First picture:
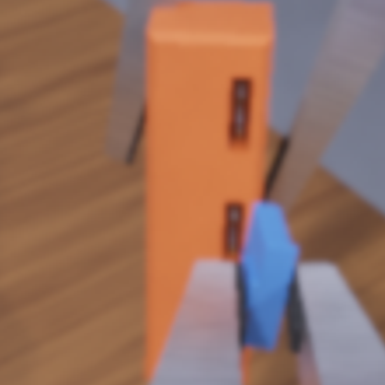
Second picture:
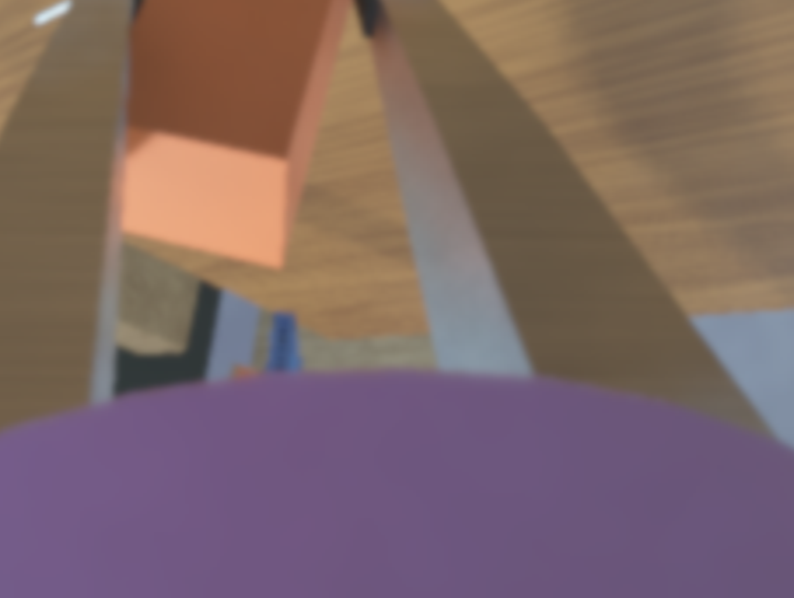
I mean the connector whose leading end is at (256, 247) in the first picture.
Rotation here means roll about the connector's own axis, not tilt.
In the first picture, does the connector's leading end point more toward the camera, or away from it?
away
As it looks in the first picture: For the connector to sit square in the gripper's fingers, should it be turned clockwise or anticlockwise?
anticlockwise
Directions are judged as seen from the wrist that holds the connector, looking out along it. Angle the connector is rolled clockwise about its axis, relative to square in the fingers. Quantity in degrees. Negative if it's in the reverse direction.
+8
